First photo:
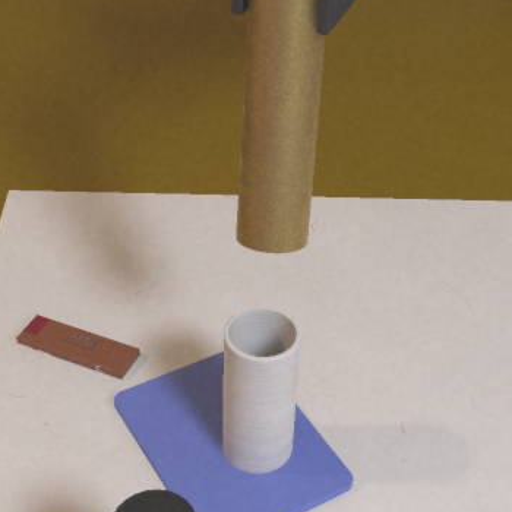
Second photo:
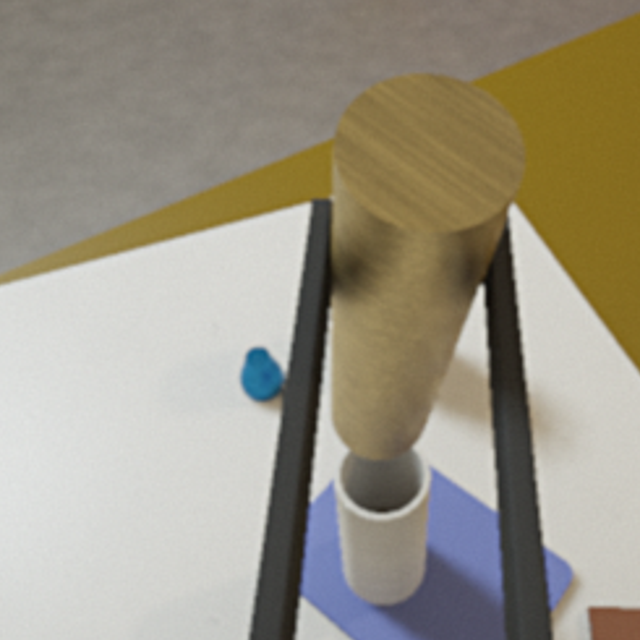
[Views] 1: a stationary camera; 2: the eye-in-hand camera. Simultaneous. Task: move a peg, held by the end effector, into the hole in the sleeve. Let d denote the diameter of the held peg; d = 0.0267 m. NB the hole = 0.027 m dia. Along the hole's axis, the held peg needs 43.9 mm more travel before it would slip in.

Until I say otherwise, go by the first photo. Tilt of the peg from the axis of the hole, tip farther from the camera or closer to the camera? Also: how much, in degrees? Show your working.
Tip at x=271, y=238
50 mm back along its center line: x=281, y=108
If it were straight, that would be at x=277, y=124
The difference has a component of 21.4 px farther from the camera
At about 1.54 px/mm, that's 21.4 / 1.54 = 13.9 mm
Its tail end leans asin(13.9 / 50) = 16° that way, so its tip points closer to the camera
Answer: 16° closer
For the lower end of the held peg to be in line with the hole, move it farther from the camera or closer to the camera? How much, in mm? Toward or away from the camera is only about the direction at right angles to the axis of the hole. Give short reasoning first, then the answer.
The first photo: tip at x=271, y=238, hole at x=262, y=332
The second photo: tip at x=379, y=410, hole at x=382, y=473
Let g be the gap along the axis, d the offset away from the first photo's camera, and s the offset to the right in the first photo
s ≈ 2.0 mm
In the first photo it looks 34.7 mm out along the axis: 0.72 g + 0.69 d = 34.7
In the second photo it looks 16.5 mm out along the axis: 0.47 g - 0.84 d - 0.27 s = 16.5
Solving: g = 44.0 mm, d = 4.3 mm
Answer: 4.3 mm closer
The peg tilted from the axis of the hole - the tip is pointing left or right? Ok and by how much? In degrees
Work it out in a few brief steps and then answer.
Tip at x=271, y=238
50 mm back along its center line: x=281, y=108
If it were straight, that would be at x=277, y=124
The difference has a component of 3.2 px right
At about 2.89 px/mm, that's 3.2 / 2.89 = 1.1 mm
Its tail end leans asin(1.1 / 50) = 1° that way, so its tip points left
Answer: 1° left
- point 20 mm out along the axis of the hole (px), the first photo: x=264, y=294
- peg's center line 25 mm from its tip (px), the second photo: x=385, y=380
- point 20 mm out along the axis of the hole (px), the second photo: x=381, y=440
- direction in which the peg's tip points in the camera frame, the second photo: [-0.07, 0.48, 0.87]
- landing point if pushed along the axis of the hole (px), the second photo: x=381, y=488
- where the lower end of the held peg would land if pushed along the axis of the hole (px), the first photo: x=267, y=324
